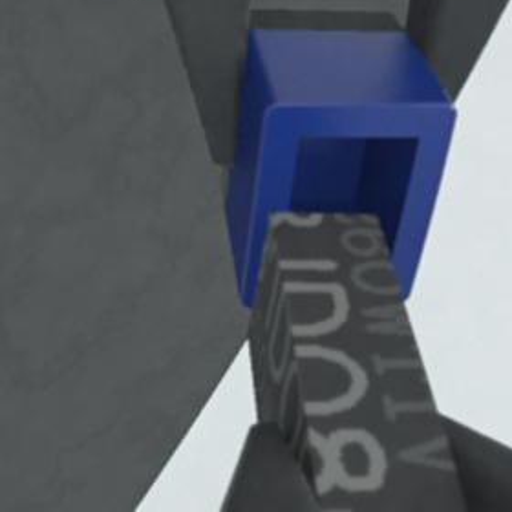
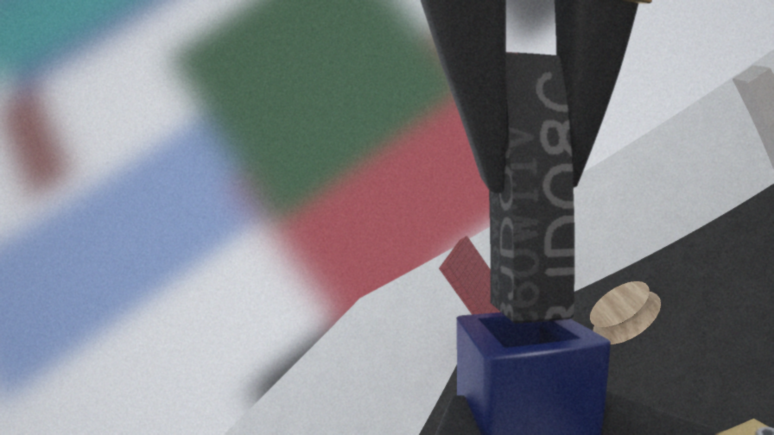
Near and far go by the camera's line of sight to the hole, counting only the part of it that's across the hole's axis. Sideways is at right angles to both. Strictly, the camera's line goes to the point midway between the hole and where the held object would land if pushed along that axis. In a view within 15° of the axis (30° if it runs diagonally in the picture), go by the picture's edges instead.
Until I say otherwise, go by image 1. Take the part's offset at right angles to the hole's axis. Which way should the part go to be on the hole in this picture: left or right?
right
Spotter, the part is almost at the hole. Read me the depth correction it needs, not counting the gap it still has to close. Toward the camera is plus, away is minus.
+9 mm
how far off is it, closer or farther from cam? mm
farther, 9 mm
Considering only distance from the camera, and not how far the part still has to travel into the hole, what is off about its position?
It is too far from the camera
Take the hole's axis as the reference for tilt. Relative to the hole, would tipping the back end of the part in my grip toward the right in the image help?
Yes
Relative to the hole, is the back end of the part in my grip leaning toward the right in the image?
No
